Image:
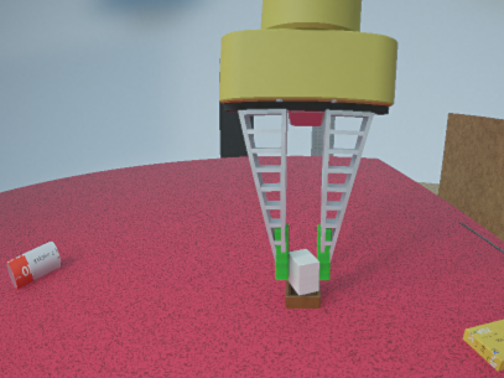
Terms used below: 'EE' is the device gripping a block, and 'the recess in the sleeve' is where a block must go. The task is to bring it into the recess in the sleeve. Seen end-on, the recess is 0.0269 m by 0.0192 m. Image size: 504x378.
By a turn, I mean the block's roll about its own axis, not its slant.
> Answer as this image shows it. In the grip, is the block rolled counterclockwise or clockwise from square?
counterclockwise
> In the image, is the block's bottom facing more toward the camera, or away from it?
away
